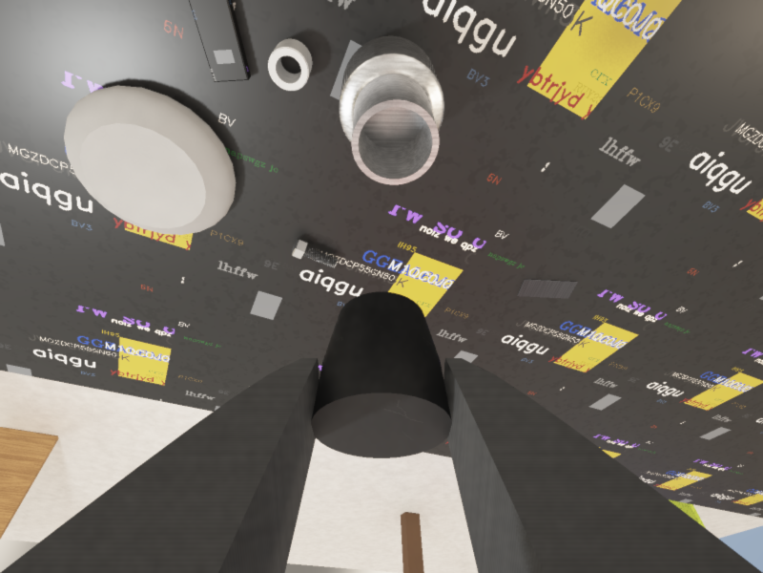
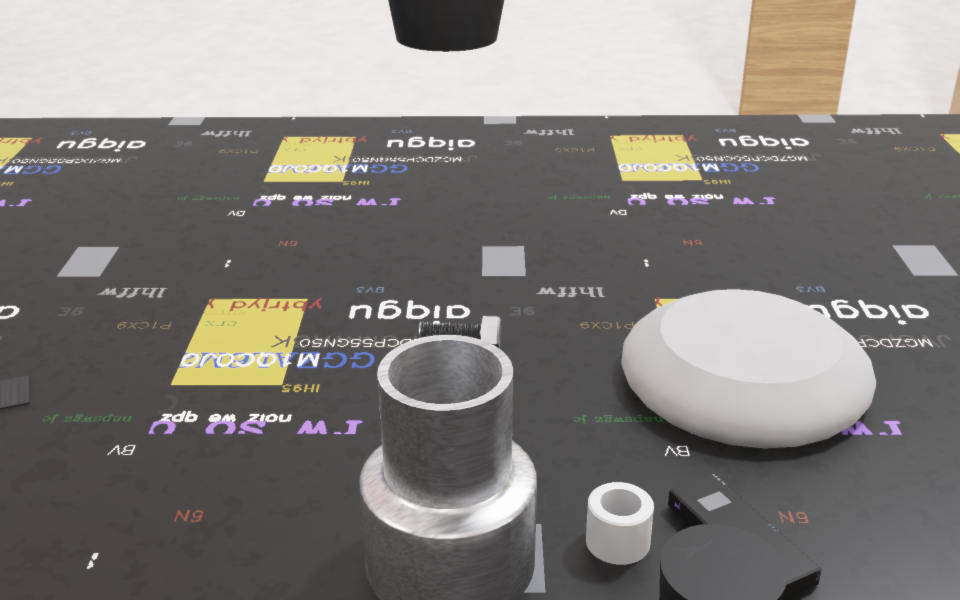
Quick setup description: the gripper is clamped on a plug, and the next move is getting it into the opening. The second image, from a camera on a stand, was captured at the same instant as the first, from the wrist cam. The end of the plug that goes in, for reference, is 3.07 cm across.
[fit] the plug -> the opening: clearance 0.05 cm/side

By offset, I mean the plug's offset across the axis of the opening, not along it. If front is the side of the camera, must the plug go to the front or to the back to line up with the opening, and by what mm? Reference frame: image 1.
To the front, 12.0 mm.
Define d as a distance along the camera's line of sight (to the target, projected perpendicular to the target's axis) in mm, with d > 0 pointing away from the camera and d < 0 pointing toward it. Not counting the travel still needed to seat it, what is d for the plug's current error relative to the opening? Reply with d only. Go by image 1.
12.0
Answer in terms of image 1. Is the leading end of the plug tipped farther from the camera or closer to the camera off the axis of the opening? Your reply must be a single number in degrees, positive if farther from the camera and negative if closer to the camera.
-1
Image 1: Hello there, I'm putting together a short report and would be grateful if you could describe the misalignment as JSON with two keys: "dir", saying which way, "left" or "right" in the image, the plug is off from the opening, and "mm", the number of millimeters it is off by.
{"dir": "left", "mm": 8.7}
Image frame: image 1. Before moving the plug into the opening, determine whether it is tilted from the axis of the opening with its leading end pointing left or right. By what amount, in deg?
1° right
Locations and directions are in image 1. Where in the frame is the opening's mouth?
[395, 145]
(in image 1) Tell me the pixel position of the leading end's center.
[381, 321]
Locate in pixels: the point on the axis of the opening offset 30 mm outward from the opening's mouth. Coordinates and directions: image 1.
[399, 180]
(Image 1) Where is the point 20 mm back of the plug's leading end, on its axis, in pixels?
[381, 382]
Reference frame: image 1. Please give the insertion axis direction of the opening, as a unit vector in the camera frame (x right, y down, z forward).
[-0.02, -0.69, 0.72]
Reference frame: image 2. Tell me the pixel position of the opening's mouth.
[445, 370]
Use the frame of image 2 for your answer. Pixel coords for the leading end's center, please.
[446, 38]
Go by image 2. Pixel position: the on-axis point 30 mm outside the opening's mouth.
[442, 274]
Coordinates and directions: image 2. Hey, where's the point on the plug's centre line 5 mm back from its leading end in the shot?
[446, 17]
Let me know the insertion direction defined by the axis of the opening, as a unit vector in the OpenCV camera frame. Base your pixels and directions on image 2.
[0.01, 0.87, 0.49]
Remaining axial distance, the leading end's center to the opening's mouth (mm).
88.5 mm
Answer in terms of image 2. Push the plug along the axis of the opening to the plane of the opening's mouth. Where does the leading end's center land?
[453, 342]
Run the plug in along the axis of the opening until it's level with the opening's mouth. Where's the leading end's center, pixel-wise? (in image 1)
[377, 172]
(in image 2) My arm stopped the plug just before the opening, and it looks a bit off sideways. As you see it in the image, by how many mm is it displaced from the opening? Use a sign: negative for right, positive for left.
-2.4 mm
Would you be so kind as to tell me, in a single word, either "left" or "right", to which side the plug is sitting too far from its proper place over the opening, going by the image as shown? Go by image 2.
right
